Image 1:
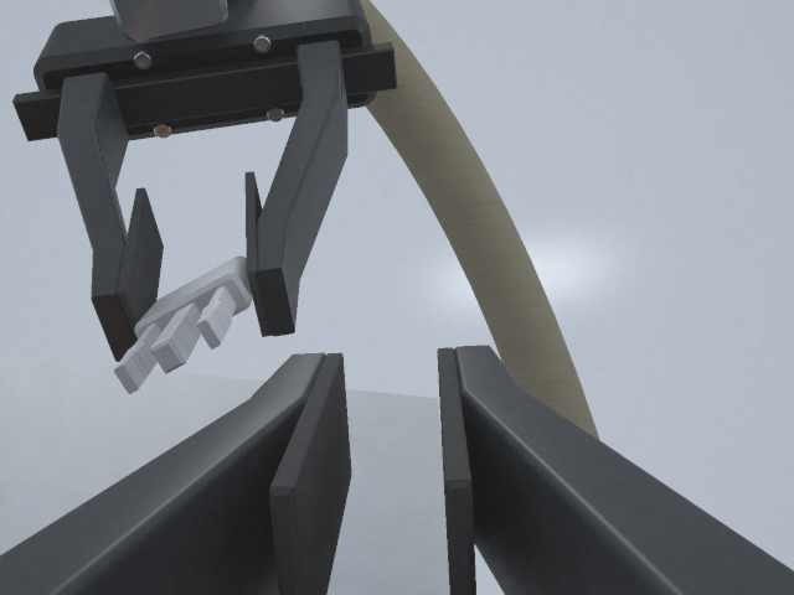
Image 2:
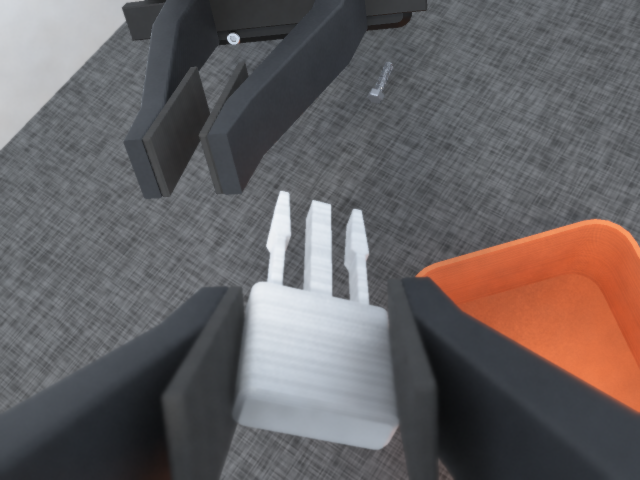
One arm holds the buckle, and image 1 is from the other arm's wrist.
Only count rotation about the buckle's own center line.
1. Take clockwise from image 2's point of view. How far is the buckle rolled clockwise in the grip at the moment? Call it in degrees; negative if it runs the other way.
20.0
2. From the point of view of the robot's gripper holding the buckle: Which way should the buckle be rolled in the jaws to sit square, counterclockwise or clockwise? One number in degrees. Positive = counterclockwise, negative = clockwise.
20.0
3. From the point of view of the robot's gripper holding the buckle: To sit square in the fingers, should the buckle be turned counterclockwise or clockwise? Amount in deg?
counterclockwise, 20.0°
